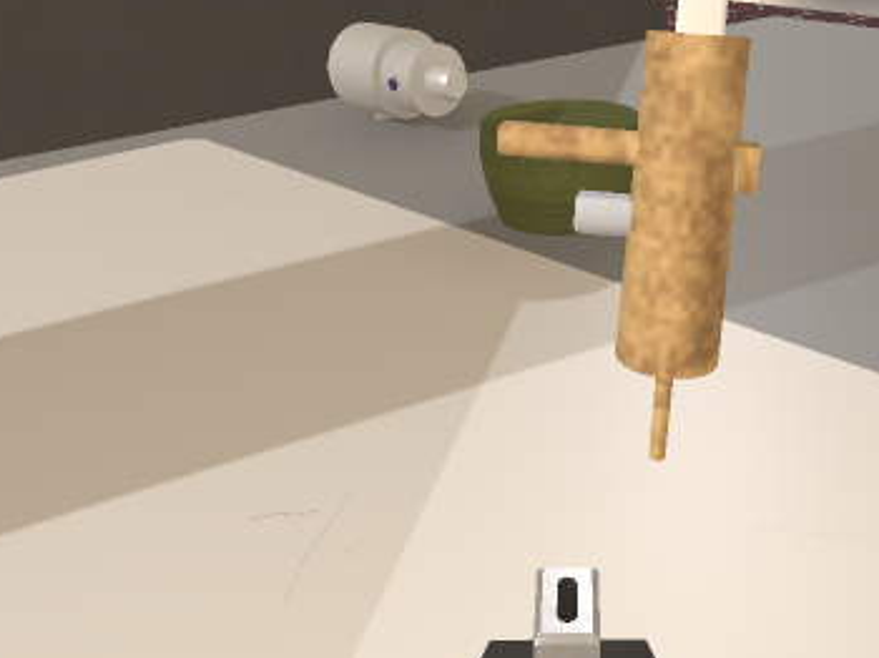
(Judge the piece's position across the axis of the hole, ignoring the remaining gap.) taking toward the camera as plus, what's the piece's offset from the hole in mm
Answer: -4.0 mm

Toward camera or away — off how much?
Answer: 4.0 mm away from the camera.

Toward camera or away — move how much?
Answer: 4.0 mm toward the camera.

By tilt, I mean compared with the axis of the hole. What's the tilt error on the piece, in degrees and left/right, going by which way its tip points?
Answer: 4.0° left

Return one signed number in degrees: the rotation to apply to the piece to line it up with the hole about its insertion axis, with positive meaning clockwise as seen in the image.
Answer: -6.0

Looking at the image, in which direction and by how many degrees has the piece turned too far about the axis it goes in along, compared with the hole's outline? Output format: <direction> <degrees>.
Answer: clockwise 6.0

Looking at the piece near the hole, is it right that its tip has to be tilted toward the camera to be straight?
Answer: No

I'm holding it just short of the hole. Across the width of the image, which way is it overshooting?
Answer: To the right.

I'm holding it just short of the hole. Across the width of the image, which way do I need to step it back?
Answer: To the left.
